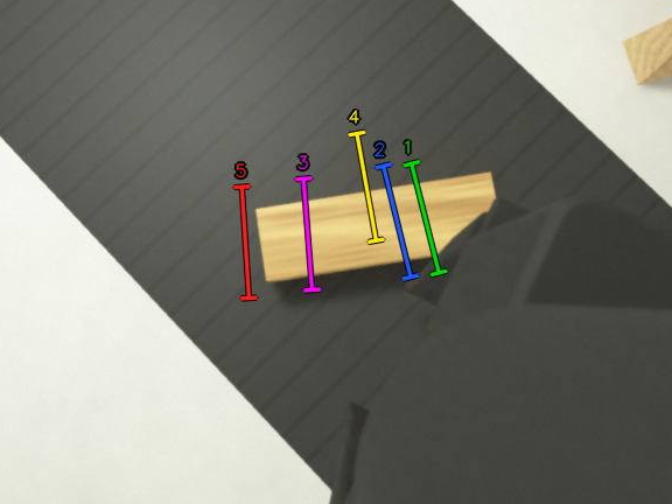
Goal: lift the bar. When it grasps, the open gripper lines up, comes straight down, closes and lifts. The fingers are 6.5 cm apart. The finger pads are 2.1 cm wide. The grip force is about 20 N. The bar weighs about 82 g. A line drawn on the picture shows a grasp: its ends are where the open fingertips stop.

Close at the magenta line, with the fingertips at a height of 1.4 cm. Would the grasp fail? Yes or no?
No
